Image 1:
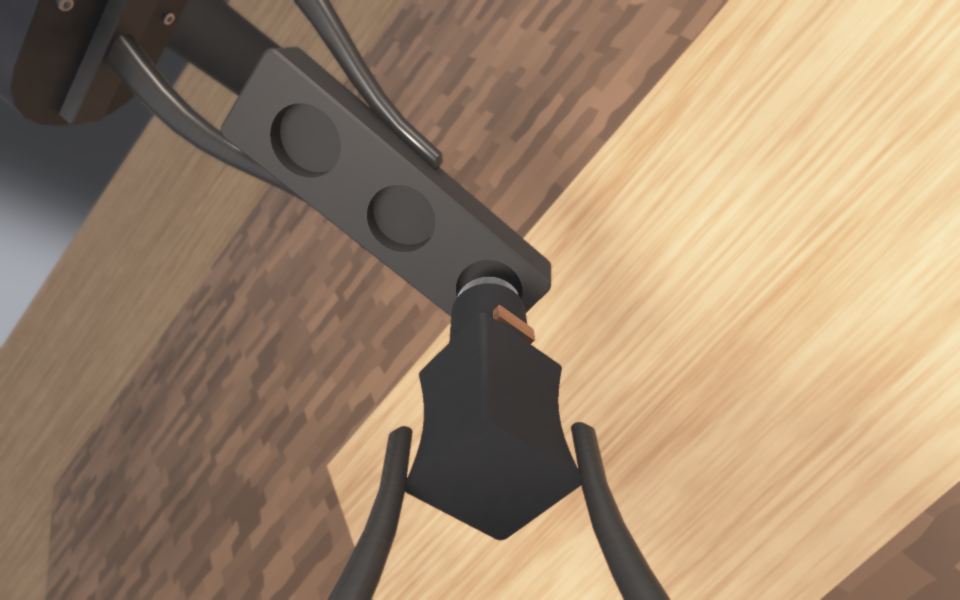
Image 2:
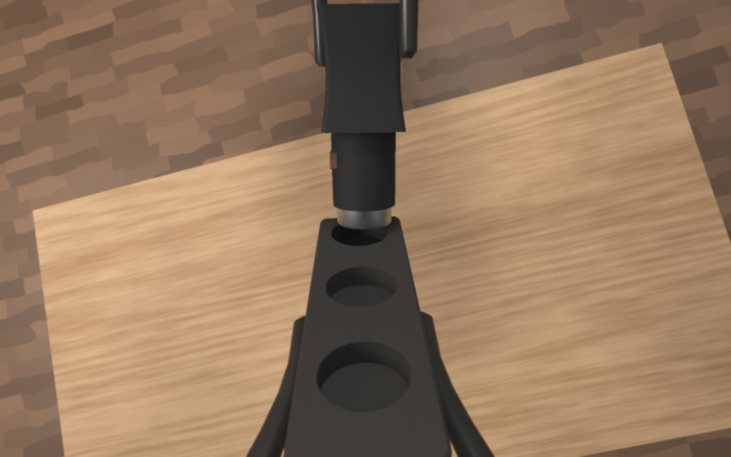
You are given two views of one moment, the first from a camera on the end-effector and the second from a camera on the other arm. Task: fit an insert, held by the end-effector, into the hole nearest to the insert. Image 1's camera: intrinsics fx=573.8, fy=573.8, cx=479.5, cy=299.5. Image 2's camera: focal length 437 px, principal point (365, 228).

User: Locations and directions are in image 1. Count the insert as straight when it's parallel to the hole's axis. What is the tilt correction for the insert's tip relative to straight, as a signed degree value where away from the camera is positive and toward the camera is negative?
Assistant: +5.5°

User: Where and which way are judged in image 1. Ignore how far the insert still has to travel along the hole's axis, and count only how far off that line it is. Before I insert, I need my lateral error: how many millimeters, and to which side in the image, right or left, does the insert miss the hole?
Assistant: 1 mm, right

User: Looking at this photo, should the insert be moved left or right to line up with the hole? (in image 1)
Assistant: It should be moved left.

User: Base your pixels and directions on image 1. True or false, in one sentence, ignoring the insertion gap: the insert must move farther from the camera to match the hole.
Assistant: False, it must not move farther from the camera.

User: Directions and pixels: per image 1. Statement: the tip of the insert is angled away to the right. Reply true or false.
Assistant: false

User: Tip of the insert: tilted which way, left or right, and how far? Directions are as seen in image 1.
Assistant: 7.9° to the left

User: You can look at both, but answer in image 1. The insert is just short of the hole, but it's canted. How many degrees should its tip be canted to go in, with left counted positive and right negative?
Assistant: -7.9°
